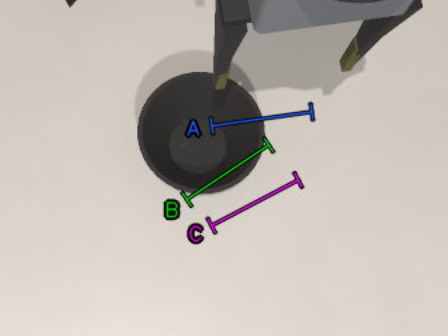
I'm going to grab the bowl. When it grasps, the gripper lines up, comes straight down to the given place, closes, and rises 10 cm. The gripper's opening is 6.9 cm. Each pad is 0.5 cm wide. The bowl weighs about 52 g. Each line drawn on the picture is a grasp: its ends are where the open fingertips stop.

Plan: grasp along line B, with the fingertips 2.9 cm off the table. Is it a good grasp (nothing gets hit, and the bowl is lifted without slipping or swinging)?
No
